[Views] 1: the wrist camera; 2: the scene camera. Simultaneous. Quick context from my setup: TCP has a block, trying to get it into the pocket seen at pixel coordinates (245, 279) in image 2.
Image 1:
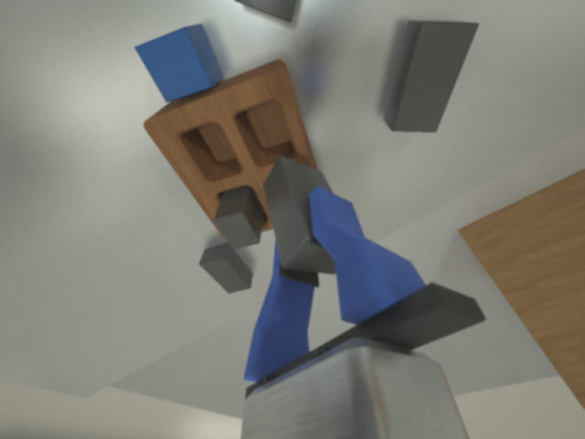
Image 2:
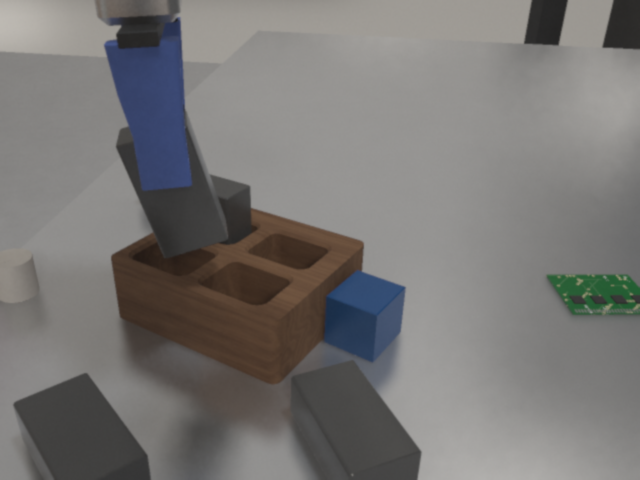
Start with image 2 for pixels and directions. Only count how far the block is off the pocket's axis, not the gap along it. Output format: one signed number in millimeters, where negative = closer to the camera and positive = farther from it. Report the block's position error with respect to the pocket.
4
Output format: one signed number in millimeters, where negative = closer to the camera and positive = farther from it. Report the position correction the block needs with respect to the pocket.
-4
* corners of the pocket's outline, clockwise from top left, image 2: [197, 281], [233, 257], [293, 278], [260, 305]
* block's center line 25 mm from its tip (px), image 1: [302, 203]
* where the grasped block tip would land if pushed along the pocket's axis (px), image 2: [199, 278]
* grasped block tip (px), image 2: [196, 238]
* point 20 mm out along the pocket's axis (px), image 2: [244, 248]
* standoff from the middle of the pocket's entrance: 25 mm
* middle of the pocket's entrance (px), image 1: [265, 138]
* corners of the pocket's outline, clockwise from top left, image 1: [230, 116], [276, 99], [297, 158], [256, 170]
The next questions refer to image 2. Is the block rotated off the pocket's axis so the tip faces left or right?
right
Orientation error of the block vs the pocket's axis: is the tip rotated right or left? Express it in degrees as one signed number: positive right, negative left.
15
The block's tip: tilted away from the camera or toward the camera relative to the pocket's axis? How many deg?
2° away
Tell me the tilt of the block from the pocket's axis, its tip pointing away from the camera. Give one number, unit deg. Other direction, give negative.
2
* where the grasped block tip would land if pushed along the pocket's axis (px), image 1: [293, 160]
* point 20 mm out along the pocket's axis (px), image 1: [262, 150]
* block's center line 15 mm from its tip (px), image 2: [186, 215]
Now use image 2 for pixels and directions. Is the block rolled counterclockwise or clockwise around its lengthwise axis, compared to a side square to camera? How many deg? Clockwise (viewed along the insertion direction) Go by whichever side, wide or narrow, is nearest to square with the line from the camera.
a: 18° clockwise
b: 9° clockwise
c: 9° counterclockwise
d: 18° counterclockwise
b
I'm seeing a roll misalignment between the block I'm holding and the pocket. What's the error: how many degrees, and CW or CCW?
42° CCW
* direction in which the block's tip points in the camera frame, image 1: [-0.22, -0.71, 0.67]
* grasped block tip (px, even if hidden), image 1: [293, 178]
